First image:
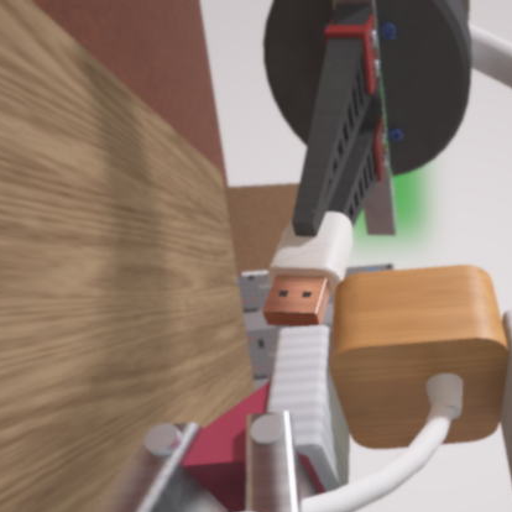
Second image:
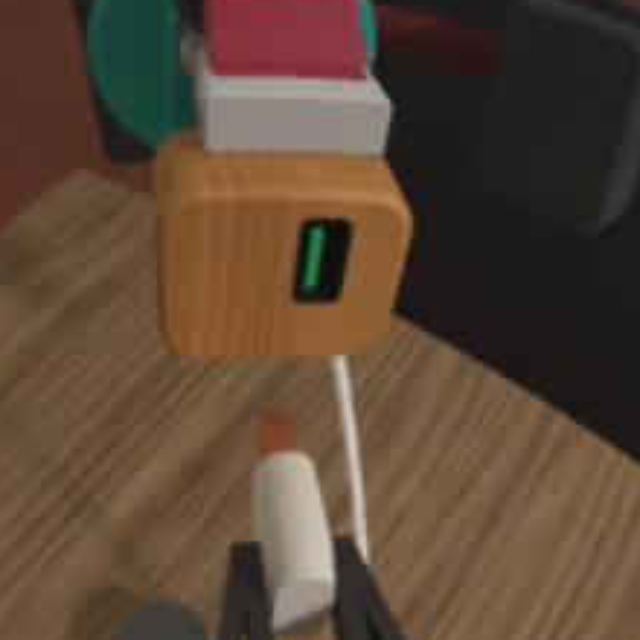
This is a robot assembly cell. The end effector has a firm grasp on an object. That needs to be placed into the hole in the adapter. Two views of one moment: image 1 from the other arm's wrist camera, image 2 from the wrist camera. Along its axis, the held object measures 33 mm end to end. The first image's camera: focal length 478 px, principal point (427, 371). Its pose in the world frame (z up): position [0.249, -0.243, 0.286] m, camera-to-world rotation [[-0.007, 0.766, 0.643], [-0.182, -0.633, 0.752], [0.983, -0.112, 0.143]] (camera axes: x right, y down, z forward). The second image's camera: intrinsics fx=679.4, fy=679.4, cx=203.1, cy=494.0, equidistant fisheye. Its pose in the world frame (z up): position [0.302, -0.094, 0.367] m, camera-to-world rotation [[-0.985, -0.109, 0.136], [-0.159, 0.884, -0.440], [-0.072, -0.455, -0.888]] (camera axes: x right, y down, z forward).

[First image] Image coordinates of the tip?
(291, 320)
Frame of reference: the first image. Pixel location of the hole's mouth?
(435, 309)
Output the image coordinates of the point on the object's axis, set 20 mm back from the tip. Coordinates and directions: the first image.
(311, 259)
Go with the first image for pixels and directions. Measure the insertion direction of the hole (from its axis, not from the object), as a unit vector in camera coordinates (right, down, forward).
[0.07, 0.79, -0.61]
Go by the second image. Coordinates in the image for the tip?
(270, 435)
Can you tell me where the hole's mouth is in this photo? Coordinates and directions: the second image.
(321, 262)
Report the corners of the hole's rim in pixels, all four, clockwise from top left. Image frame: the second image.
(308, 224), (346, 225), (333, 297), (298, 297)
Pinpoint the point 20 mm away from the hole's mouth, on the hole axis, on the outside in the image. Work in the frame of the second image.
(350, 368)
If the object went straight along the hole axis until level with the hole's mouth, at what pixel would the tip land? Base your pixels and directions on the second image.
(267, 411)
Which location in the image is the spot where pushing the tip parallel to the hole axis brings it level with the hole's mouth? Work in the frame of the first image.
(288, 338)
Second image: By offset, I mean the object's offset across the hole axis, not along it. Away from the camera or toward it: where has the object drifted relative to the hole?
Away from it
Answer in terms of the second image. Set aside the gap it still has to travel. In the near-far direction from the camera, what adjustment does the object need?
Move it nearer the camera.
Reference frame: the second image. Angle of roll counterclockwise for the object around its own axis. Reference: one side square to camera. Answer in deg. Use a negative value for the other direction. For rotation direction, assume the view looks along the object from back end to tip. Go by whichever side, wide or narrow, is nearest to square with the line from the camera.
-11
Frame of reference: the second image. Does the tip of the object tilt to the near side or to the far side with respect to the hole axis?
Far side
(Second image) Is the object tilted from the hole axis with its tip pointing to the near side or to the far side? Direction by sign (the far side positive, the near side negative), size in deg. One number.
+8
